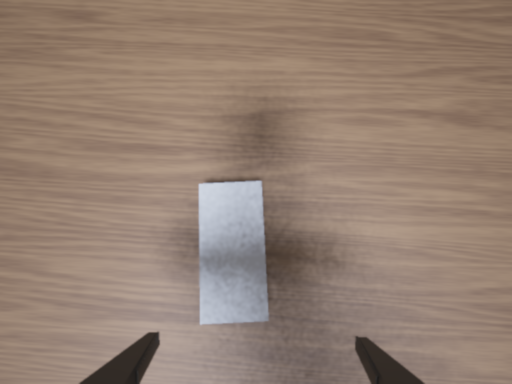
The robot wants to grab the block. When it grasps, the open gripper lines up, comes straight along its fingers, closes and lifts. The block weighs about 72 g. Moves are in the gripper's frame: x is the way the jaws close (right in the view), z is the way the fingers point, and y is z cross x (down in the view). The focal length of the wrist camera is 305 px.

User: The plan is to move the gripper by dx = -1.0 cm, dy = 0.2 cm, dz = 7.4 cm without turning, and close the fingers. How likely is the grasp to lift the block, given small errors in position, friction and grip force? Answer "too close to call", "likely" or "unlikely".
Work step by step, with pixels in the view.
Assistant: Open fingertips: (182, 266) and (300, 268)
Their height above the table: 2.5 cm
Way in: clear.
Between the pads: nothing. They close 0.2 cm short of it.
Answer: unlikely

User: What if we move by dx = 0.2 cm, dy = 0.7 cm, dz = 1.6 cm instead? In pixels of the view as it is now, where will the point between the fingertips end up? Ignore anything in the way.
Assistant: (261, 330)

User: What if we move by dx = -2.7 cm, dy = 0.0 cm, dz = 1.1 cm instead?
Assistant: (190, 322)

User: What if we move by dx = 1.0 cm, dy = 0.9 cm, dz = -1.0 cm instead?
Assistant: (286, 383)

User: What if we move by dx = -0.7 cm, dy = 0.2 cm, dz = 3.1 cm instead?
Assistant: (243, 301)
